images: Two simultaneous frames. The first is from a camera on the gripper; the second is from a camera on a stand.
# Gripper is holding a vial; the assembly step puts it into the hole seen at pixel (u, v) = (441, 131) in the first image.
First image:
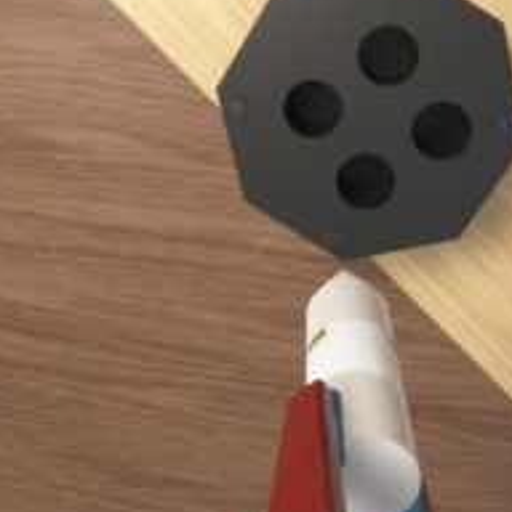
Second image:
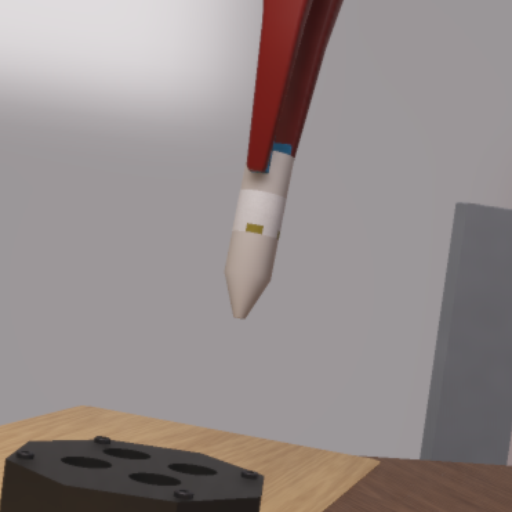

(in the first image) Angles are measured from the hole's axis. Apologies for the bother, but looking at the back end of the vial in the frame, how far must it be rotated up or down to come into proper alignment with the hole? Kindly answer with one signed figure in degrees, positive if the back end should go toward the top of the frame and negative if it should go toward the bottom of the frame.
+6.7°
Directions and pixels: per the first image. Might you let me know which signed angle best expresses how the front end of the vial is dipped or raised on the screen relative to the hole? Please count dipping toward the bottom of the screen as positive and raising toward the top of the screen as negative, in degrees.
-6.7°
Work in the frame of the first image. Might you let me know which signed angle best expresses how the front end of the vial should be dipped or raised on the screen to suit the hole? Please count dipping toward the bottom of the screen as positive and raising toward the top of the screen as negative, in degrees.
+6.7°
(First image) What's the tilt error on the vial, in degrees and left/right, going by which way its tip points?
4.7° left
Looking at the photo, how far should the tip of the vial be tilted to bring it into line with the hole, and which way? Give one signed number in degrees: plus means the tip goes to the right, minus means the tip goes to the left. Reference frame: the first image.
4.7°
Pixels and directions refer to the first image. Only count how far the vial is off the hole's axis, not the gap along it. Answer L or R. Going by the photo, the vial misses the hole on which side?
L
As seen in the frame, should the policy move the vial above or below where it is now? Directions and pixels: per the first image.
Above
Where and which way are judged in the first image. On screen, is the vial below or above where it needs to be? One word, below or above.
below
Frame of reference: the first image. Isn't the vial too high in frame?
No
